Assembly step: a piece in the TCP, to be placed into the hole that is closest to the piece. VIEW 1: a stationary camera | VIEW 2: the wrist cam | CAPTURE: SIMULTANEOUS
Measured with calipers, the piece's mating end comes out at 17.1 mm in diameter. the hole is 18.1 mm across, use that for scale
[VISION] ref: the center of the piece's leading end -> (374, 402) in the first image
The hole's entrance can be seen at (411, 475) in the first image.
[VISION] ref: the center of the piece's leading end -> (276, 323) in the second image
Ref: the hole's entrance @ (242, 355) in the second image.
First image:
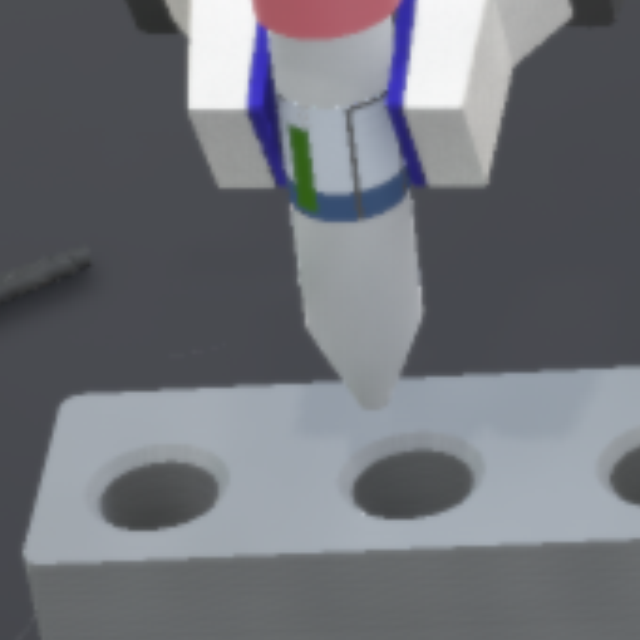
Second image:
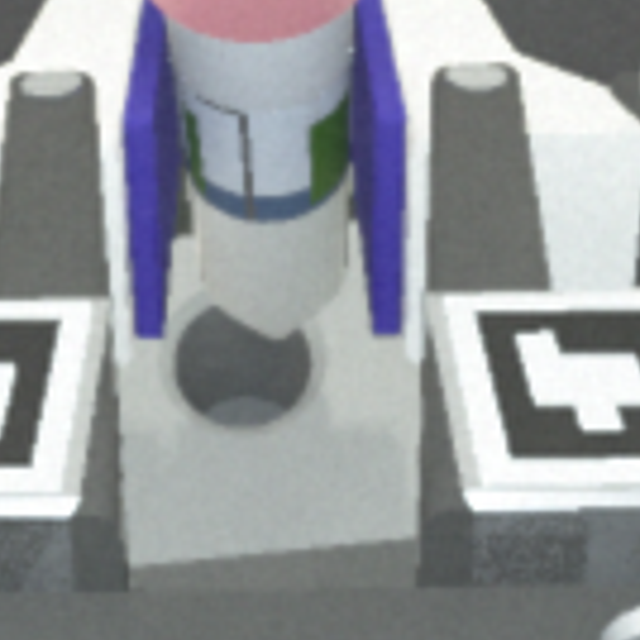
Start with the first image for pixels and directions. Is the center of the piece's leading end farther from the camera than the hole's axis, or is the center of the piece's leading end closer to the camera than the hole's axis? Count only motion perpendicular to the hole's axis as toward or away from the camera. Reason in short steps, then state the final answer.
The first image: tip at (374, 402), hole at (411, 475)
The second image: tip at (276, 323), hole at (242, 355)
Let g be the gap along the axis, d the offset away from the first image's camera, and s the offset to the right in the first image
s ≈ -3.9 mm
In the first image it looks 11.3 mm out along the axis: 0.82 g + 0.58 d = 11.3
In the second image it looks 3.6 mm out along the axis: 0.43 g - 0.88 d - 0.2 s = 3.6
Solving: g = 11.9 mm, d = 2.6 mm
=> Farther
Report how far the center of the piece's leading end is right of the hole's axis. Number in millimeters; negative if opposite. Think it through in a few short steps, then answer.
Tip at (374, 402), hole at (411, 475)
Gap along the axis ≈ 12.0 mm
Pushed straight in, it lands at (383, 468)
Its miss has a component of 26.4 px left
Scale that way ≈ 6.77 px/mm
Offset = 26.4 / 6.77 = 3.9 mm
=> -3.9
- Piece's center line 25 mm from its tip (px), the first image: (357, 259)
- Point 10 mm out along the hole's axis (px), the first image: (403, 419)
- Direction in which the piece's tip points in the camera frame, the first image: [0.11, 0.75, 0.66]
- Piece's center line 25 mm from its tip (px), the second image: (270, 213)
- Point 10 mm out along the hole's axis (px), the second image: (240, 319)
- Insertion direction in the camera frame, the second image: [0.02, 0.64, 0.77]
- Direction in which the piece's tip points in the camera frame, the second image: [0.04, 0.65, 0.76]
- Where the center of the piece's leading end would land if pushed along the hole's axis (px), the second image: (276, 365)
